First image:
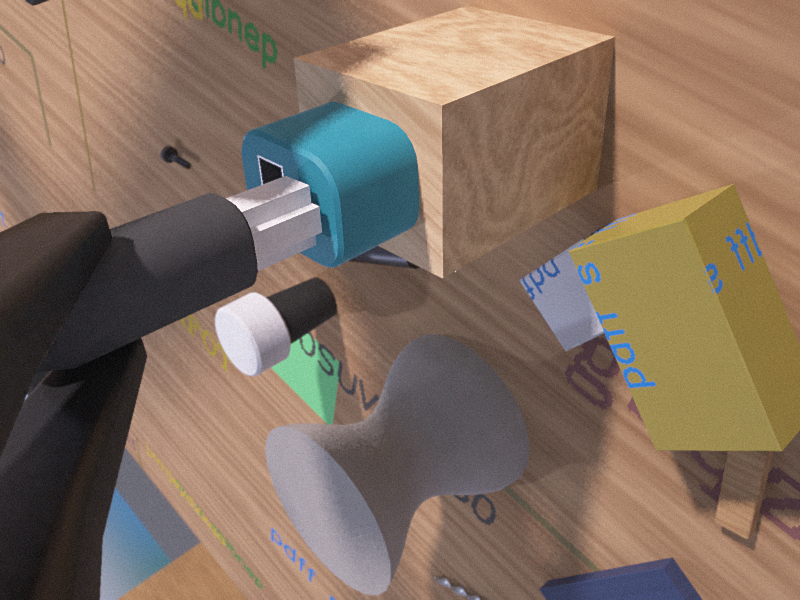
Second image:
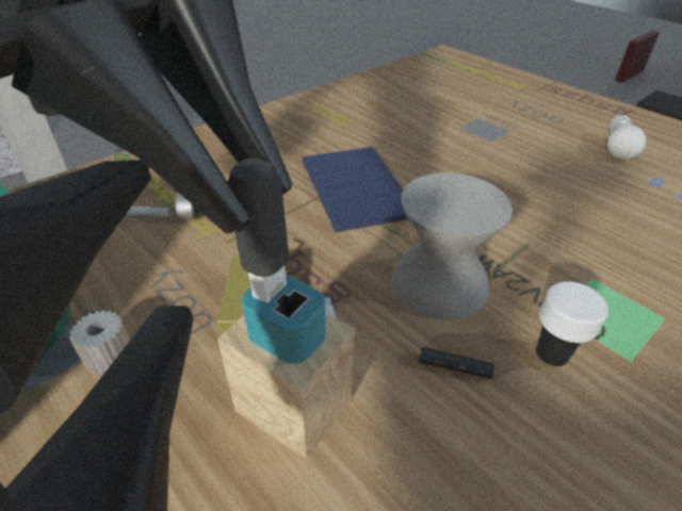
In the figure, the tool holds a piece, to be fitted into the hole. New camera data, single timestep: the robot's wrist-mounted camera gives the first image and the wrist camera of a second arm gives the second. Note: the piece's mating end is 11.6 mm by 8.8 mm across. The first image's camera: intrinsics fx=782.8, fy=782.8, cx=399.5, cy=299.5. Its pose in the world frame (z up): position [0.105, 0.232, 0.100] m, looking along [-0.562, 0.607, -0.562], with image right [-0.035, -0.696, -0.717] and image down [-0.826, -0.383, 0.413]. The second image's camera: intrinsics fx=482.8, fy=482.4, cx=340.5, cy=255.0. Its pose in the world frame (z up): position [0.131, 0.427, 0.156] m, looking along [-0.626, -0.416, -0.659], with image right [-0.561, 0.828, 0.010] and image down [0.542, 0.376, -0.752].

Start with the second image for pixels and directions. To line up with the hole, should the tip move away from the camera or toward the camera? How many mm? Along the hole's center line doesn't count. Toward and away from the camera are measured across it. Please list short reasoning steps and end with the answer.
The second image: tip at [270, 290], hole at [291, 304]
The first image: tip at [302, 210], hole at [274, 191]
Let g be the gap along the axis, d the offset away from the second image's camera, and s the offset to the right in the second image
s ≈ -7.3 mm
In the second image it looks 5.7 mm out along the axis: 0.69 g + 0.73 d + 0.02 s = 5.7
In the first image it looks -3.3 mm out along the axis: 0.87 g - 0.12 d + 0.48 s = -3.3
Solving: g = 1.2 mm, d = 6.9 mm
=> Toward, 6.9 mm

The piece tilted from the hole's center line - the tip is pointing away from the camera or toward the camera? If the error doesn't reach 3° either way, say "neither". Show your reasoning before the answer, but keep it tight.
Tip at [270, 290]
50 mm back along its center line: [252, 176]
If it were straight, that would be at [255, 175]
The difference has a component of 1.5 px toward the camera
At about 1.75 px/mm, that's 1.5 / 1.75 = 0.9 mm
Its back end leans asin(0.9 / 50) = 1° that way, so its tip points away from the camera
=> neither

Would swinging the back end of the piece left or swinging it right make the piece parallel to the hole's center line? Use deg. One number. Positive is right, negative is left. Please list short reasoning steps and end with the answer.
Tip at [270, 290]
50 mm back along its center line: [252, 176]
If it were straight, that would be at [255, 175]
The difference has a component of 3.1 px left
At about 3.34 px/mm, that's 3.1 / 3.34 = 0.9 mm
Its back end leans asin(0.9 / 50) = 1° that way, so its tip points right
=> 1
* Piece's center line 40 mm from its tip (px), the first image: [91, 297]
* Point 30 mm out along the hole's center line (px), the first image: [128, 251]
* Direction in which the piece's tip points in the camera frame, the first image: [0.72, -0.39, 0.58]
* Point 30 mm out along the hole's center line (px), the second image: [286, 240]
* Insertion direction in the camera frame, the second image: [-0.01, 0.75, 0.66]
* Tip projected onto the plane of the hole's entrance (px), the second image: [270, 292]
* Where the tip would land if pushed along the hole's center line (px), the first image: [307, 207]

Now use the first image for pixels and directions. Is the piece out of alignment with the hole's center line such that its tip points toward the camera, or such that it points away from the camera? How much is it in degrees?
Away, 1°

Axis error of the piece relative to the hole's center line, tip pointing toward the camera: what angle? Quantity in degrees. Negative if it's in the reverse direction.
-1
